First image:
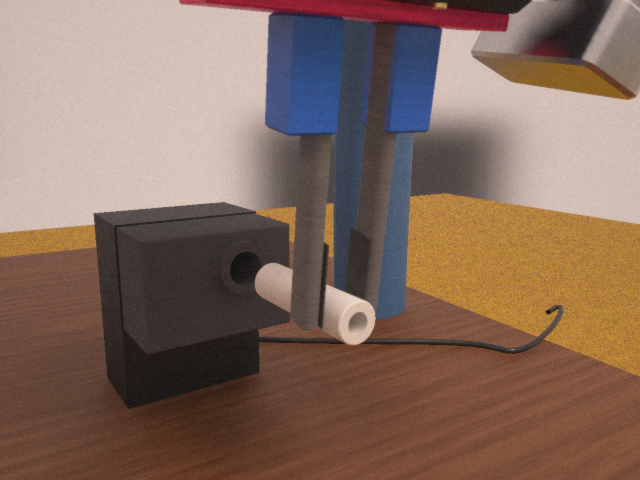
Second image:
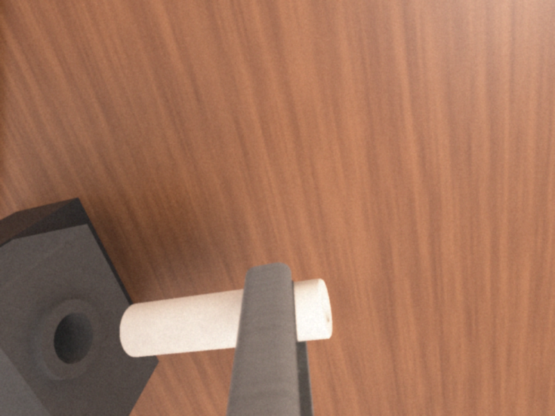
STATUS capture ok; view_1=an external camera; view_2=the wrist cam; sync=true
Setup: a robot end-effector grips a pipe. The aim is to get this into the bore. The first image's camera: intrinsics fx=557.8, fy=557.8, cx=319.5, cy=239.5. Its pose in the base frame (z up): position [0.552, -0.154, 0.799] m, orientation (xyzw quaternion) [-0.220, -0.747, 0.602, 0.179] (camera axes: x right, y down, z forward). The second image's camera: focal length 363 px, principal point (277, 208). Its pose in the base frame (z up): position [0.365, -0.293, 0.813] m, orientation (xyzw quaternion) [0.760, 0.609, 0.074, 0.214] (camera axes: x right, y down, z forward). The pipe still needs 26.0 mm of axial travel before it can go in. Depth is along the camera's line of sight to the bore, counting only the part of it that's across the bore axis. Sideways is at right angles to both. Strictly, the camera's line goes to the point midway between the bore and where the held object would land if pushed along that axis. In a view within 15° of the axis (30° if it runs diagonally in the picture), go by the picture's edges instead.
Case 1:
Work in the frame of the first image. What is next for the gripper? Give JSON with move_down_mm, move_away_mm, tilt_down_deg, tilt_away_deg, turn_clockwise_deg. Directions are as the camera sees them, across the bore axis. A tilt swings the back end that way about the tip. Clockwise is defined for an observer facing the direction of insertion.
{"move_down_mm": -0.1, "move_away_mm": -0.1, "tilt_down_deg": 0, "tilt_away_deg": 0, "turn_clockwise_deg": 0}
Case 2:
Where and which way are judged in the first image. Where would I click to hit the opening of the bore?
(245, 268)
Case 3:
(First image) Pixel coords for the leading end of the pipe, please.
(271, 281)
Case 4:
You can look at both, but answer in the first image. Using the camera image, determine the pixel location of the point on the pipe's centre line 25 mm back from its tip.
(299, 295)
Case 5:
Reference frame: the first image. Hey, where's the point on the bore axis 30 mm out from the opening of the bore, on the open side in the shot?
(275, 282)
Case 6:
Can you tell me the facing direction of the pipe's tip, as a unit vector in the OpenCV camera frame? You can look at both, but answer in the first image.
[-0.56, -0.18, 0.81]
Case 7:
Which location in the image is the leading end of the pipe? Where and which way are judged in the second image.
(137, 329)
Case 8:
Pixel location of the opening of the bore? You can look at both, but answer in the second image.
(74, 337)
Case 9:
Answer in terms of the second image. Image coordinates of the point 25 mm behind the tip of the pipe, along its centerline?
(203, 321)
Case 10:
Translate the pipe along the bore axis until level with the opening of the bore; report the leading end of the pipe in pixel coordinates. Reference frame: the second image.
(74, 337)
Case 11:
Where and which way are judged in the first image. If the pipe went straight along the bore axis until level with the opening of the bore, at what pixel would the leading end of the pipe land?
(246, 268)
